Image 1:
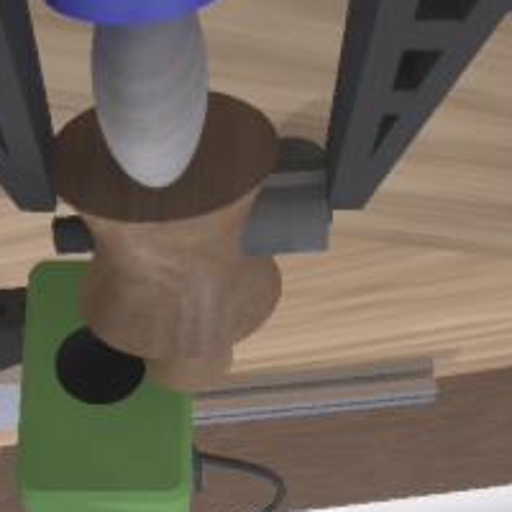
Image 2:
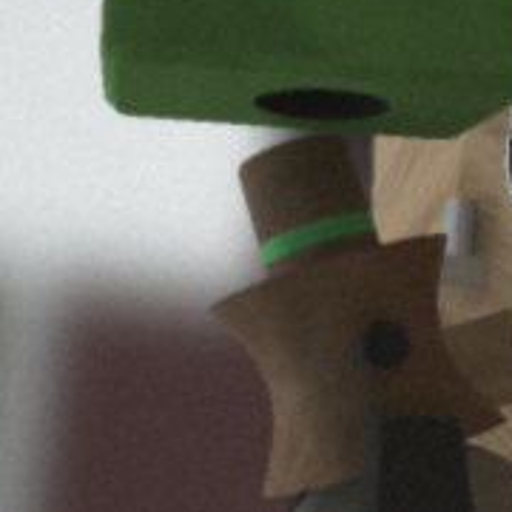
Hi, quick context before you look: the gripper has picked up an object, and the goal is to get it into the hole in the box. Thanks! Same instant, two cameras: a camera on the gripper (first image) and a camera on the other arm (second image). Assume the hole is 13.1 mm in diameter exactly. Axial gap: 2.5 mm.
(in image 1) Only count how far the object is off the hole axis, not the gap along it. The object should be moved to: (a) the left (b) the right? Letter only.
a
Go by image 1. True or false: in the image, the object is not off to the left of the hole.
True
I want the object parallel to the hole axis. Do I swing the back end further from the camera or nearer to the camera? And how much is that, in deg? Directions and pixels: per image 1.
Nearer, 18 degrees
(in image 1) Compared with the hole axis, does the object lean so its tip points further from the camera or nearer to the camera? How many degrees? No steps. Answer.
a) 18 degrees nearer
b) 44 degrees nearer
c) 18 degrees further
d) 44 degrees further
a
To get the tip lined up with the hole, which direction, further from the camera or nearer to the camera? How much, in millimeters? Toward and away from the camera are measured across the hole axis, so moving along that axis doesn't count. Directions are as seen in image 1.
Further, 1.4 mm
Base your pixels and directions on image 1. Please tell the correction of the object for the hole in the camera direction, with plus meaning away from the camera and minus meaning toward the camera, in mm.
+1.4 mm
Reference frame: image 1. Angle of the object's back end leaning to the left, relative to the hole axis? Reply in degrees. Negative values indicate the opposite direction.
6
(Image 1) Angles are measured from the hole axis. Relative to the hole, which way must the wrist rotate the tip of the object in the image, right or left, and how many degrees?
Left, 6 degrees
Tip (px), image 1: (189, 360)
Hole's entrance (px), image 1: (100, 363)
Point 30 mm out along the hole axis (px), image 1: (83, 241)
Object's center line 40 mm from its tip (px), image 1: (153, 93)
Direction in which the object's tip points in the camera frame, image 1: [0.06, 0.62, 0.78]
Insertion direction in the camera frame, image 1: [-0.07, 0.35, 0.93]
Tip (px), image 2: (291, 154)
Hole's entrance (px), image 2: (321, 105)
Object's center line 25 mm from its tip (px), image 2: (361, 378)
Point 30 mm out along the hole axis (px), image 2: (311, 423)
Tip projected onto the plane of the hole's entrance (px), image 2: (292, 130)
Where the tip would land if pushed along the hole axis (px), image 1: (189, 369)
